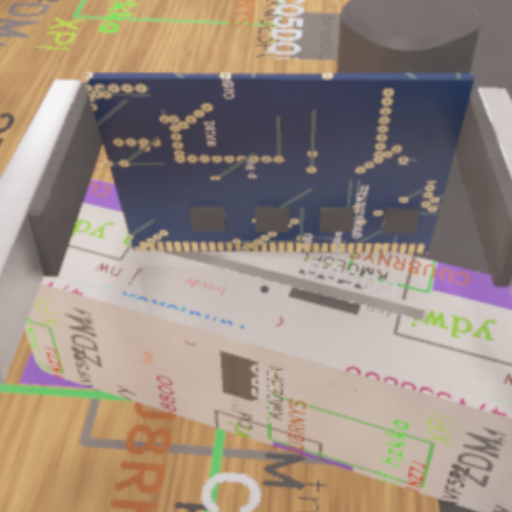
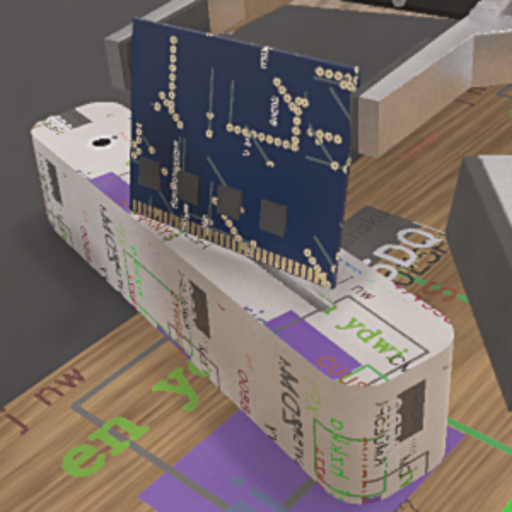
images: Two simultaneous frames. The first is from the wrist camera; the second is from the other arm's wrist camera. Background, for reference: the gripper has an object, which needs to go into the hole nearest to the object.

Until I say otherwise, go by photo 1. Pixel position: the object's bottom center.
(279, 249)
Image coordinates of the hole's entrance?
(271, 273)
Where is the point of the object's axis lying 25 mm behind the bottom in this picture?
(279, 183)
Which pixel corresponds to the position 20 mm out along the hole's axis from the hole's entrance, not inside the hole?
(272, 210)
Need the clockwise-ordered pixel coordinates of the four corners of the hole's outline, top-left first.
(137, 234), (424, 308), (422, 318), (131, 242)
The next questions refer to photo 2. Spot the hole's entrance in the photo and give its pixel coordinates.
(242, 246)
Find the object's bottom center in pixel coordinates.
(224, 246)
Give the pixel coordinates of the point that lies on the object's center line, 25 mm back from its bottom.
(229, 159)
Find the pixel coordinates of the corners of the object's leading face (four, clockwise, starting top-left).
(132, 211), (136, 210), (331, 286), (327, 289)
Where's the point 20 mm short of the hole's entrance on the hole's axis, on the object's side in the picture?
(238, 182)
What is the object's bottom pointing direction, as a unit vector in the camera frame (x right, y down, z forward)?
[-0.03, 0.91, 0.42]
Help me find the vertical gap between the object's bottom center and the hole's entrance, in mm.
2.3
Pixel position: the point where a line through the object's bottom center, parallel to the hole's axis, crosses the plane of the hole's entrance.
(224, 253)
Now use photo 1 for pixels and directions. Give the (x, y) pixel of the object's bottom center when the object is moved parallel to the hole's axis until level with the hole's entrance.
(279, 256)
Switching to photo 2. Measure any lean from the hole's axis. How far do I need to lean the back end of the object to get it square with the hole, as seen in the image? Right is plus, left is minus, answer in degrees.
-7°
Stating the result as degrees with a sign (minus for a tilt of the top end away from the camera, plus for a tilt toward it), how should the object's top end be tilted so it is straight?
+8°
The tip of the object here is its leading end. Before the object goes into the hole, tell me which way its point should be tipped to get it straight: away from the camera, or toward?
Away
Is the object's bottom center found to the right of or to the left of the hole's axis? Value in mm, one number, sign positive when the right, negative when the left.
-4.9
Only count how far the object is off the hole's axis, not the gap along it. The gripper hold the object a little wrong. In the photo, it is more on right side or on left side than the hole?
Left side
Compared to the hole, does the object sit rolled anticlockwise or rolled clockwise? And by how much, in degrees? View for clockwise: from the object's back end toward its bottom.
18° anticlockwise
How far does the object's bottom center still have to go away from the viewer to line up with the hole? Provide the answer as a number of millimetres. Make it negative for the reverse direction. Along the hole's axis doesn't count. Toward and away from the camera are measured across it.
3.0
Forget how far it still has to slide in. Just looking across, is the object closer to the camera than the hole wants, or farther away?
closer
